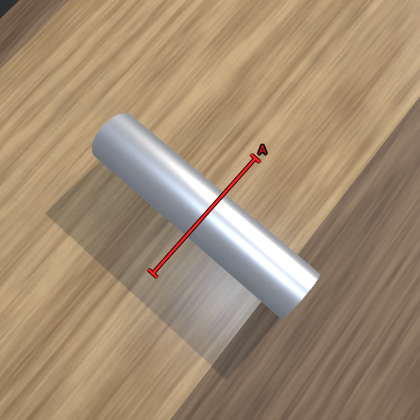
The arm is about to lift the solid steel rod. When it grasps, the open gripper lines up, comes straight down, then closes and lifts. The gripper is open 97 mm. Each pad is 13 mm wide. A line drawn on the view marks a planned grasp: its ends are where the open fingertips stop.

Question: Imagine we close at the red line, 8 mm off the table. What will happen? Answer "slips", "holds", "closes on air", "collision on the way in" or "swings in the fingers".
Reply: holds
